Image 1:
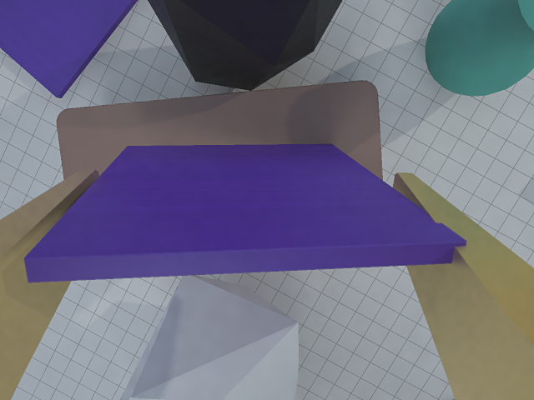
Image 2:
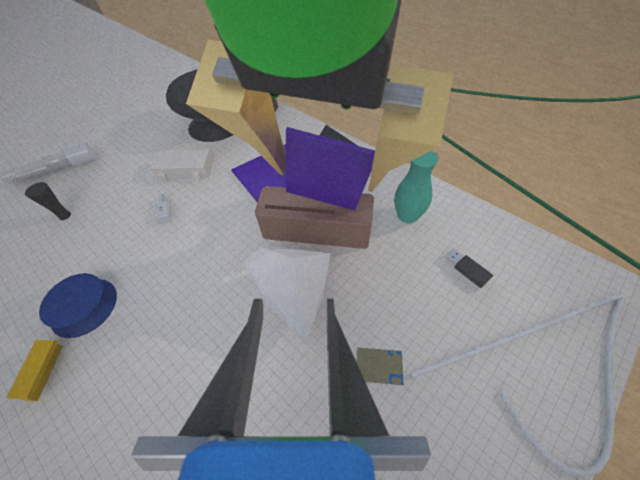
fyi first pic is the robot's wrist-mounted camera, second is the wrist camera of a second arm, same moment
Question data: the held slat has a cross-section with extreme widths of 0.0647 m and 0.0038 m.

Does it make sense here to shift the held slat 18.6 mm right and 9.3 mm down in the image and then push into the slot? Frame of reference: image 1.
No. That move goes the wrong way. Tilt the held slat's back end 11° left and 12° up in the image, pivoting on its leading end. Turn it 5° counterclockwise, as seen from its back end. Move the held slat 18.6 mm left and 9.3 mm down in the image. Then guide it straight in.
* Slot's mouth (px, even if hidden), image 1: [181, 178]
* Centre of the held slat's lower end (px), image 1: [232, 150]
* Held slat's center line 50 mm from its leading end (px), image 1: [243, 198]
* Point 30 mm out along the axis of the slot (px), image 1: [152, 184]
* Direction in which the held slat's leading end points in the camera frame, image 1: [-0.12, -0.31, 0.94]
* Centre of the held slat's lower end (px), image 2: [320, 199]
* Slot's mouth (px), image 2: [299, 209]
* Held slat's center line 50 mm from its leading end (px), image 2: [327, 167]
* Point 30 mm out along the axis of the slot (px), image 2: [295, 185]
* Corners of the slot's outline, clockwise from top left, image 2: [265, 204], [334, 210], [334, 214], [264, 208]
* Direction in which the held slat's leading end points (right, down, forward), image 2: [-0.09, 0.34, 0.94]
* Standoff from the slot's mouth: 6.6 mm
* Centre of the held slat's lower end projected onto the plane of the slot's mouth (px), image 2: [321, 204]
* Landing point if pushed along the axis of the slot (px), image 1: [235, 150]
